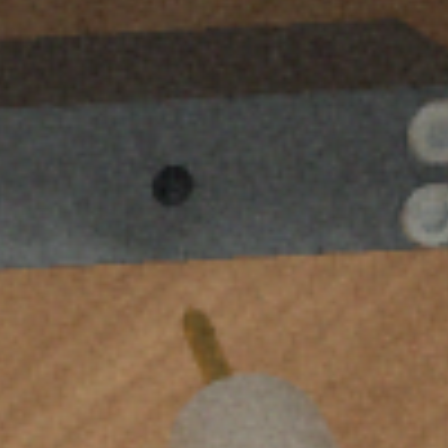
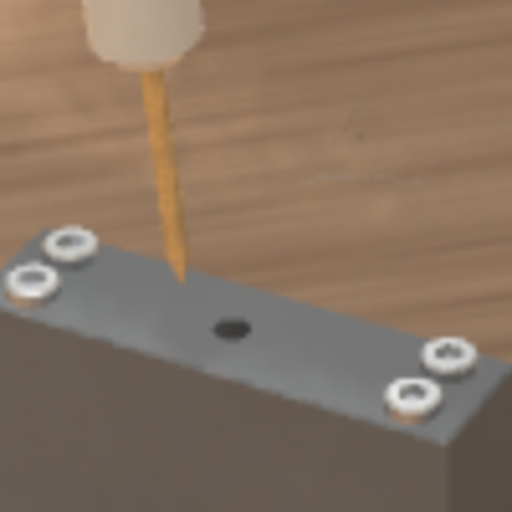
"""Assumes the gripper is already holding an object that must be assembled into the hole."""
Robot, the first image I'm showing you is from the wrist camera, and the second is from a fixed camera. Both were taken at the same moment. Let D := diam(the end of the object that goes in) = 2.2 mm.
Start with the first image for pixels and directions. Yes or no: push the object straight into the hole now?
No. Swing the object's tail end 4° right, pivoting on its tip. Shift the object 7.5 mm up in the image. Then guide it straight in.
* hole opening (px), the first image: (172, 186)
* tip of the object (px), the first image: (189, 308)
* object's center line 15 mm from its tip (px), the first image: (218, 378)
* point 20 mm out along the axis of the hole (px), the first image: (230, 261)
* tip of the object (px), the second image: (182, 283)
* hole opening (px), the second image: (231, 329)
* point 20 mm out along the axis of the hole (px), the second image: (221, 157)
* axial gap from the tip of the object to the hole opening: 9.9 mm
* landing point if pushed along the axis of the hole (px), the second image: (187, 368)
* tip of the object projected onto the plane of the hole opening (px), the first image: (163, 269)
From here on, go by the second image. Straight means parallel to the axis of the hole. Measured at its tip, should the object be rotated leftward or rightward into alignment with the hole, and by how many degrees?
Leftward, 4°
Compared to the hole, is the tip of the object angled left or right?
Right.
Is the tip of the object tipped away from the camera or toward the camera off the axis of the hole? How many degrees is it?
toward, 3°
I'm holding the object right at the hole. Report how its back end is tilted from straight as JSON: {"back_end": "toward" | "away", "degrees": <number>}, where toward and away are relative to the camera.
{"back_end": "away", "degrees": 3}
